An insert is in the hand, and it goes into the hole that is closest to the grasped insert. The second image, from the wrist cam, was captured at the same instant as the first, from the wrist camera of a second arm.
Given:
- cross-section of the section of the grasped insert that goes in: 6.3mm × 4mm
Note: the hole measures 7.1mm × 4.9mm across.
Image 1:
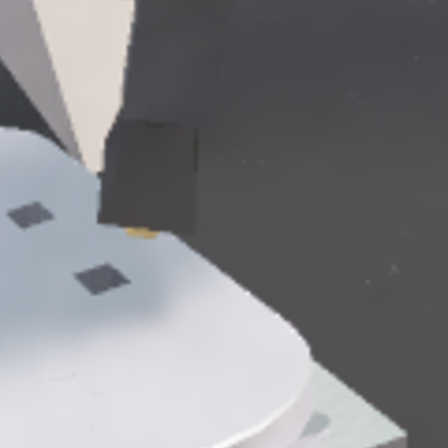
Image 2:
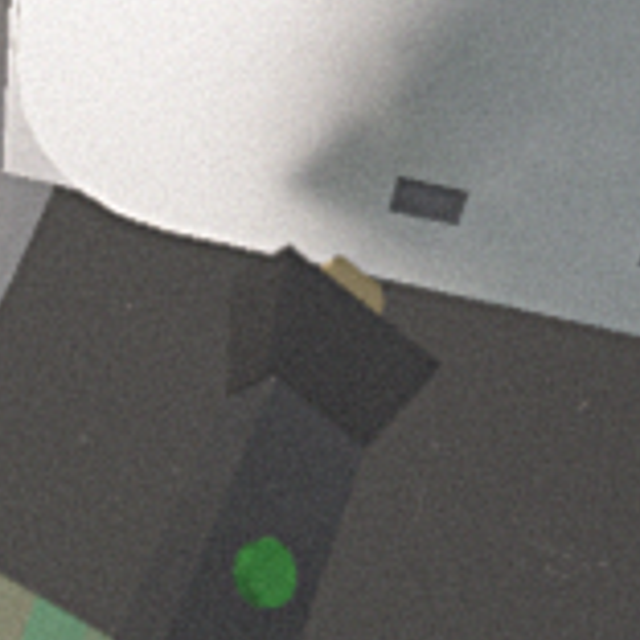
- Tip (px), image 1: x=141, y=226
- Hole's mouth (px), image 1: x=101, y=278
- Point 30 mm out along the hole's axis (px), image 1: x=60, y=31
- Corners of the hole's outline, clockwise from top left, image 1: x=71, y=275, x=108, y=262, x=131, y=282, x=94, y=295
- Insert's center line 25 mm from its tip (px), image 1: x=179, y=20
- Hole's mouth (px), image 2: x=428, y=201
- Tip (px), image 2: x=351, y=272
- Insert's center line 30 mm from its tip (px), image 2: x=224, y=592
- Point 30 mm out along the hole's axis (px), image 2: x=442, y=487
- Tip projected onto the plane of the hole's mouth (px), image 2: x=353, y=211
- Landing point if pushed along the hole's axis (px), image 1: x=150, y=289
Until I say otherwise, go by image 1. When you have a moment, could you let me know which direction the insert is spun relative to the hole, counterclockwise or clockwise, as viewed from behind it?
Clockwise
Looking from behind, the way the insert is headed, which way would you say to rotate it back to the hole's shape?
Counterclockwise.
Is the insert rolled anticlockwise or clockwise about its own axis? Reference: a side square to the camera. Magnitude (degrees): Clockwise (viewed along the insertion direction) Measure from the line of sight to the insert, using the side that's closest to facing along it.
Hard to tell from this view: somewhere between 2.0 deg clockwise and 30.0 deg anticlockwise. I'd look again from closer, or from another side.
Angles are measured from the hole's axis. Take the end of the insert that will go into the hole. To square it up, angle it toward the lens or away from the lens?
Toward the lens
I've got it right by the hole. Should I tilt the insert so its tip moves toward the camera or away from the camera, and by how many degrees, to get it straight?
Tip toward the camera, 11.0°
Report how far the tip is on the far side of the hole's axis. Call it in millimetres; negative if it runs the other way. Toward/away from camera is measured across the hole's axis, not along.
-5.3
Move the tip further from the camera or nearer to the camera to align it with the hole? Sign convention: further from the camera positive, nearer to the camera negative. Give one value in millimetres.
+5.3
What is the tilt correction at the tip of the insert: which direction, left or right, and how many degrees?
Right, 16.1°
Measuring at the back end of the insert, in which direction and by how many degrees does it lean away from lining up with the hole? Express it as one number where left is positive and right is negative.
-16.1°
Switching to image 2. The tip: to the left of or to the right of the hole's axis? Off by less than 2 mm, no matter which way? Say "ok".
Left
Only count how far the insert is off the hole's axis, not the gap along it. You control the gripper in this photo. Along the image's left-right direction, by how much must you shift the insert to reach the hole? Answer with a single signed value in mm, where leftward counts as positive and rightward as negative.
-7.5 mm
